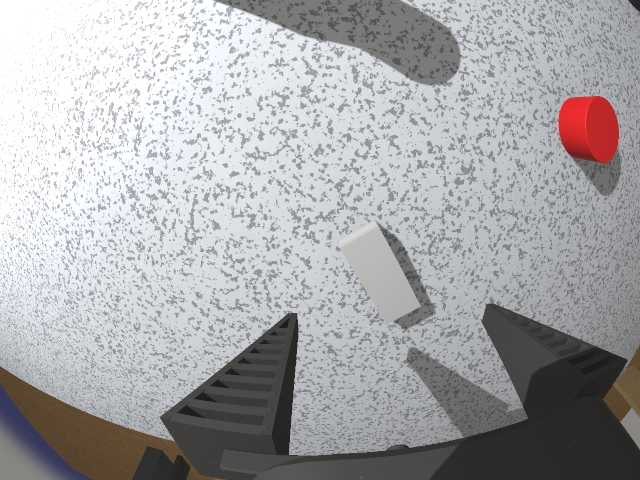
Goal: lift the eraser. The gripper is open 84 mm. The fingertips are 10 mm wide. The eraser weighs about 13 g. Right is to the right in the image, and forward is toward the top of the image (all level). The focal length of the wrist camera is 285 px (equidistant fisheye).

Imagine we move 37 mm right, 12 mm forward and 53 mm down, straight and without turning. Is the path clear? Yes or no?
No

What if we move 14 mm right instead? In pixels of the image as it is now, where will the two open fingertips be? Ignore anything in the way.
(331, 323) and (507, 310)

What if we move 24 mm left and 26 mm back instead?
(250, 364) and (427, 360)
